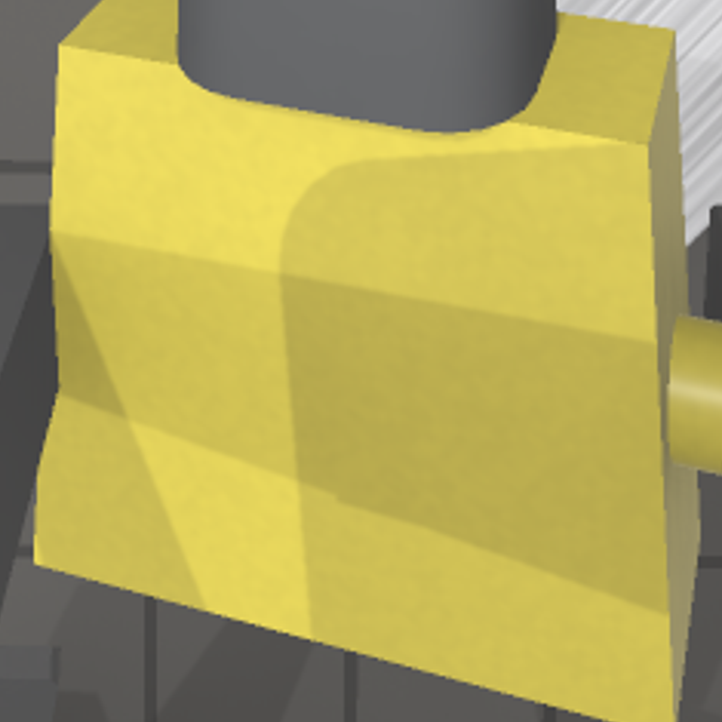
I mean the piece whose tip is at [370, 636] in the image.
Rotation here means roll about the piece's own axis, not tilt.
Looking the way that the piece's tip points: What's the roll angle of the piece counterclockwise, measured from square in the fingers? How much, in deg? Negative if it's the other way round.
-17
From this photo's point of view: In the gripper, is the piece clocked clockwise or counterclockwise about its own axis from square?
Clockwise
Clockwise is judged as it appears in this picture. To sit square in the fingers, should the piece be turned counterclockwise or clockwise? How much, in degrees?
17° counterclockwise
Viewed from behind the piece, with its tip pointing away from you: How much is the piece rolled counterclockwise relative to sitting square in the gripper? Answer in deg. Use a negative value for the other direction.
-17
